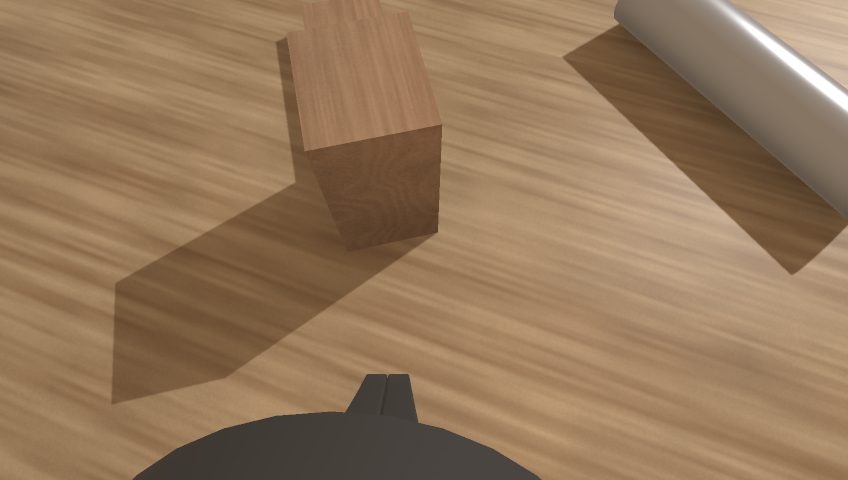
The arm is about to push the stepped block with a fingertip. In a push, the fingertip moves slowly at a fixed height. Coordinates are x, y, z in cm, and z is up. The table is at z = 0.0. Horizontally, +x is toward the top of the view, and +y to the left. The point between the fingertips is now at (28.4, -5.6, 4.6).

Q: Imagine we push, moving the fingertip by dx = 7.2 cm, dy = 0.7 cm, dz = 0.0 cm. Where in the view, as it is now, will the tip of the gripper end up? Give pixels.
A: (372, 137)

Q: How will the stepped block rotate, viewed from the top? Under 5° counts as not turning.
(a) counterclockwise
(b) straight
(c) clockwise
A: b
